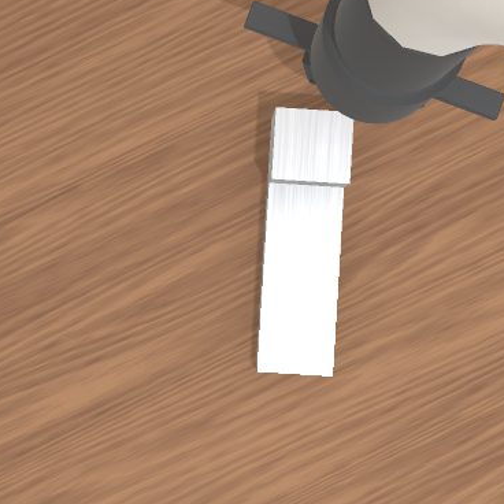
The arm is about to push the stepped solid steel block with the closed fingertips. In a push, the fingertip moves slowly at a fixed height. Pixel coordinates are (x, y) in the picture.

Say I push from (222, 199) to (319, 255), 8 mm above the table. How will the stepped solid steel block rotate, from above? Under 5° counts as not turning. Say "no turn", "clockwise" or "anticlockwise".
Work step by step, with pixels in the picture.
In the picture, it goes mostly right.
The center of mass is at (303, 219).
The push's line passes below the center of mass.
Pushing right, below the center of mass, turns it counterclockwise.
Answer: anticlockwise
